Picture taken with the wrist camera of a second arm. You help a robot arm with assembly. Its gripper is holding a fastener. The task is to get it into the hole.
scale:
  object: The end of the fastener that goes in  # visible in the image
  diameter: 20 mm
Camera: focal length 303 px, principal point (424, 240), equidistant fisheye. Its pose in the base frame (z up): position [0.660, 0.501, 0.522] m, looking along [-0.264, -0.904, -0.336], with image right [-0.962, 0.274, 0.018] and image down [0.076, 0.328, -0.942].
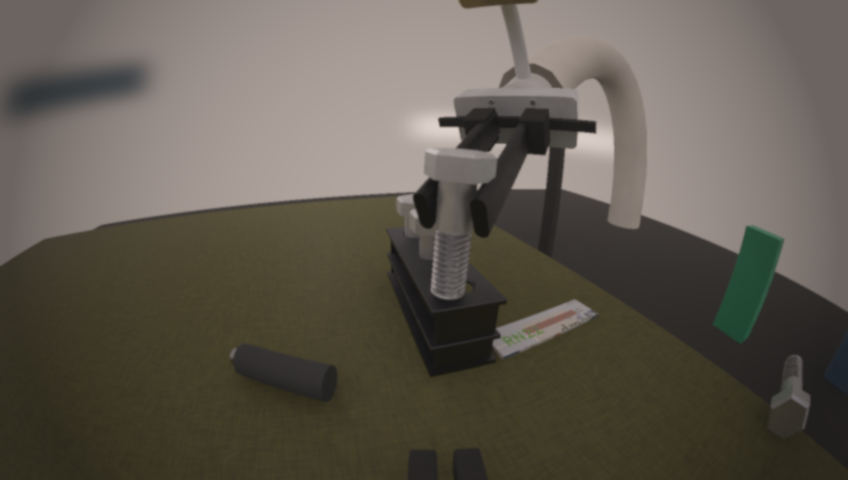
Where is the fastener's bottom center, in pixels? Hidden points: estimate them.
(447, 291)
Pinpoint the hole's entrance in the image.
(456, 283)
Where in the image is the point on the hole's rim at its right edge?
(473, 284)
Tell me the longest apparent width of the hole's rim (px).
34 px
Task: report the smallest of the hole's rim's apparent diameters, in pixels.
16 px
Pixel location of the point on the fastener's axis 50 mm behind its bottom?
(456, 205)
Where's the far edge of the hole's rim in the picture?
(457, 276)
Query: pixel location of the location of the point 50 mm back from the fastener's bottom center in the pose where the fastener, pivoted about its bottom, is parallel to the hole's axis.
(452, 205)
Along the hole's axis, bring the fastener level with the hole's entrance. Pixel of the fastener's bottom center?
(447, 293)
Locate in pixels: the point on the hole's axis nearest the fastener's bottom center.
(456, 281)
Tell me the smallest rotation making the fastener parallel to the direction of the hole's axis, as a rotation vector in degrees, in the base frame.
[2, 2, 0]
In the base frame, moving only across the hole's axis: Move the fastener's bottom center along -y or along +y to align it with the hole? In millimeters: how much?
-y, 9.8 mm
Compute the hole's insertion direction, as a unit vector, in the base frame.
[0.00, 0.00, -1.00]
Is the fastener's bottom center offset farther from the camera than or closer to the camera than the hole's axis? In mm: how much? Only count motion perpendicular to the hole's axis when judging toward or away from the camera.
Closer, 12.7 mm
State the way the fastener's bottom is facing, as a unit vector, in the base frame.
[0.03, -0.03, -1.00]
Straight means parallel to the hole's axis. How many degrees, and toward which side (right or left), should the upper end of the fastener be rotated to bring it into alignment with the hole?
2° to the left
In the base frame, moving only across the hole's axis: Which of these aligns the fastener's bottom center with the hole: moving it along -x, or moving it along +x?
-x
